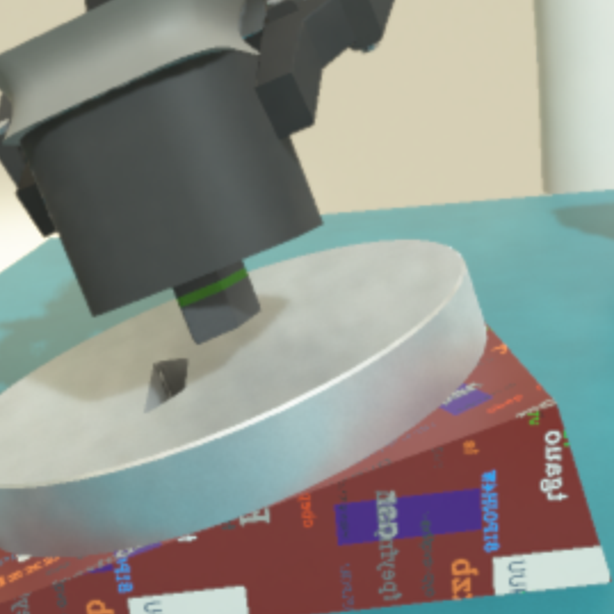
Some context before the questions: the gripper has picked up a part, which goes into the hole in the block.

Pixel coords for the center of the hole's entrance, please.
(167, 379)
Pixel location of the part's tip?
(234, 324)
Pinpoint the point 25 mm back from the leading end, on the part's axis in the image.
(190, 214)
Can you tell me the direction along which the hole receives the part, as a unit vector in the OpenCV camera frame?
[0.35, 0.89, 0.30]
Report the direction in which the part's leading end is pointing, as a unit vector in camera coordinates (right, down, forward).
[0.37, 0.92, 0.14]
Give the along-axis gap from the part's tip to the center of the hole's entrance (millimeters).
9
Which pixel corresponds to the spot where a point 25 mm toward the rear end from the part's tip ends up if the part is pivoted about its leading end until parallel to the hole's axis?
(190, 215)
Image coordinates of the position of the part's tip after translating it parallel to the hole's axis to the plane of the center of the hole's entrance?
(248, 360)
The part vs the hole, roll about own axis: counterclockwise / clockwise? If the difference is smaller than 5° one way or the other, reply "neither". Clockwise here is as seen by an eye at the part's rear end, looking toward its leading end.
clockwise
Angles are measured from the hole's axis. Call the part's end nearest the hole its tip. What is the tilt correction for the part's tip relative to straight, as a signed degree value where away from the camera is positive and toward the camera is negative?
+10°
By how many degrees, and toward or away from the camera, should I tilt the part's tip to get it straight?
10 degrees, away from the camera.
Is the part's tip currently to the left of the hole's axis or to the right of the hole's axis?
right
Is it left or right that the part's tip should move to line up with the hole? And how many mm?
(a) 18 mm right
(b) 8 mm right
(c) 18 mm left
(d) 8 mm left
c
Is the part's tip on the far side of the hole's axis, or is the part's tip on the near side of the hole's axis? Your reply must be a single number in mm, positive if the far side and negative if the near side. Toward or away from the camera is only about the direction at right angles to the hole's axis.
-10
